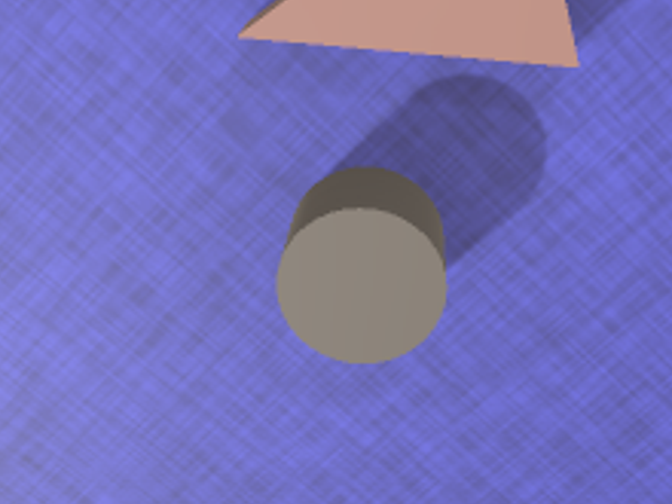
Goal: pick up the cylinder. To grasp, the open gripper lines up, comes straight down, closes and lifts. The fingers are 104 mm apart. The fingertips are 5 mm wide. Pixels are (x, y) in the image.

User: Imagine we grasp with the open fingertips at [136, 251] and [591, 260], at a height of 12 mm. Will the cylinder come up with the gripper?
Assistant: Yes.
